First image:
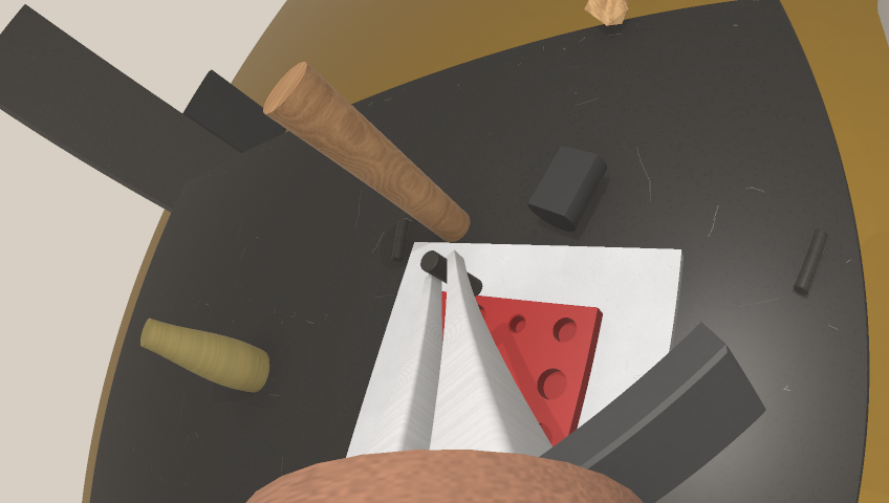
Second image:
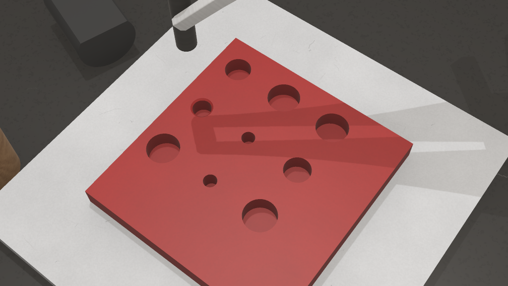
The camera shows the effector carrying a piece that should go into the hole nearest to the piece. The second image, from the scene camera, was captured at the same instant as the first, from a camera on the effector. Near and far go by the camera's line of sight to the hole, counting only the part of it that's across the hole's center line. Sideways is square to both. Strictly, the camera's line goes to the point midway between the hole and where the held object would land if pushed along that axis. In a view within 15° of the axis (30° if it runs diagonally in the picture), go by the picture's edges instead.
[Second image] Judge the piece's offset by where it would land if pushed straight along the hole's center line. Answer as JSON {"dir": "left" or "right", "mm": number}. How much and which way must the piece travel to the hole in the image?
{"dir": "right", "mm": 2.2}
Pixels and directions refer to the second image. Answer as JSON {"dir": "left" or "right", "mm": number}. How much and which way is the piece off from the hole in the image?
{"dir": "left", "mm": 2.2}
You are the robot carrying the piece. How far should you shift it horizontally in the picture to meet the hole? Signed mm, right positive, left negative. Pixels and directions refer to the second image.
+2.2 mm
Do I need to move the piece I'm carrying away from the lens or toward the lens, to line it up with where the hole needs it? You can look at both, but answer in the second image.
I need to move it toward the lens.
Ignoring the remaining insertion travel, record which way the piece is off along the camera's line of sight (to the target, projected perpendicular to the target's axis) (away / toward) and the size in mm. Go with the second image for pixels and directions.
Away, 2.2 mm
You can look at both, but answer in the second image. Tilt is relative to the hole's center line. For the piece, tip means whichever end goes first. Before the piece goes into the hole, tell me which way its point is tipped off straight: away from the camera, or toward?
Away
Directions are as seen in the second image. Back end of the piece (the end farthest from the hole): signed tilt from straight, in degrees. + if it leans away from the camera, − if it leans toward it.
-2°
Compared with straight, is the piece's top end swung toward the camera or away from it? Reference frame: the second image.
The top end is swung toward the camera.
